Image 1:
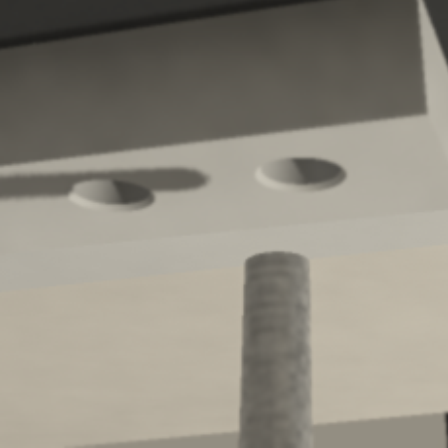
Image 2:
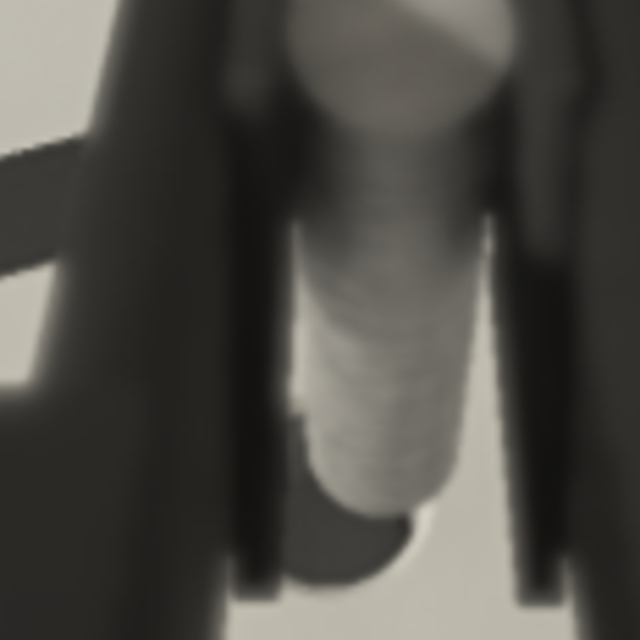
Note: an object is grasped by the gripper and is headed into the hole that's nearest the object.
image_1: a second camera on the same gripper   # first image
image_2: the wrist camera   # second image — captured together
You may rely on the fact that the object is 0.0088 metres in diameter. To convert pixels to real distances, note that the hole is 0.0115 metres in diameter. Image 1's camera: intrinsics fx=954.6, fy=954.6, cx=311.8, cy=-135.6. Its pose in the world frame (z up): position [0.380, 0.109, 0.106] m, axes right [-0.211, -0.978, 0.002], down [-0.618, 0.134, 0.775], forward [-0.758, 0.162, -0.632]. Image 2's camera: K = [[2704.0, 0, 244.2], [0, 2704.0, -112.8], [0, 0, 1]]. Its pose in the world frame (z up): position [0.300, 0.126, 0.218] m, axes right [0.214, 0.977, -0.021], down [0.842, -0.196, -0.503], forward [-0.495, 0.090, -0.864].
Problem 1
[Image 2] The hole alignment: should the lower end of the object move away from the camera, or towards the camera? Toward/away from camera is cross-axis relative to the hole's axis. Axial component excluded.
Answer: Away
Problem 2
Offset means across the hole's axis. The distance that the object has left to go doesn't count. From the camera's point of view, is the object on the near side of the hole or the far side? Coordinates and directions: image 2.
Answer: The near side.
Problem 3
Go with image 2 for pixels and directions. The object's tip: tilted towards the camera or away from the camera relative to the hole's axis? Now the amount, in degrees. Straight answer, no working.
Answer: 3° away
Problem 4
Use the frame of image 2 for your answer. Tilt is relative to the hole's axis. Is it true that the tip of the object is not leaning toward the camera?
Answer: Yes
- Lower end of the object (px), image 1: (277, 263)
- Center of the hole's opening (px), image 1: (300, 175)
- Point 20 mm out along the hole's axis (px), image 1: (299, 326)
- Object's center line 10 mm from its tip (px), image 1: (276, 344)
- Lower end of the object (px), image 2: (383, 441)
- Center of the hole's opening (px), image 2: (328, 492)
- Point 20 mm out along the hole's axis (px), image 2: (330, 381)
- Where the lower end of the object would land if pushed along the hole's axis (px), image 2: (378, 506)
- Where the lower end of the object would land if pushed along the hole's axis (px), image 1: (279, 172)
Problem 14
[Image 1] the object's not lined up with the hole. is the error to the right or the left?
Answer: to the left
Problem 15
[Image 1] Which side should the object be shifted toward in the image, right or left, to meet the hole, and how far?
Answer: Right, 3.1 mm
